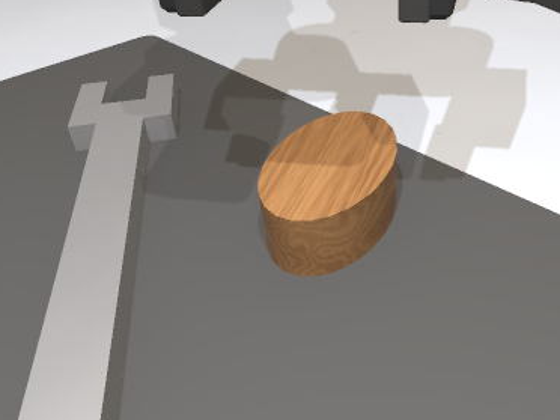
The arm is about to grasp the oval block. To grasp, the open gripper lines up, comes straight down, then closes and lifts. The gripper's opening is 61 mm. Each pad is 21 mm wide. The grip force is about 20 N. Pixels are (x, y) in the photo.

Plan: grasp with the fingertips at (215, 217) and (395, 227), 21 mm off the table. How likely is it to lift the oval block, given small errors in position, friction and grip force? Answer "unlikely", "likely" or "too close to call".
too close to call
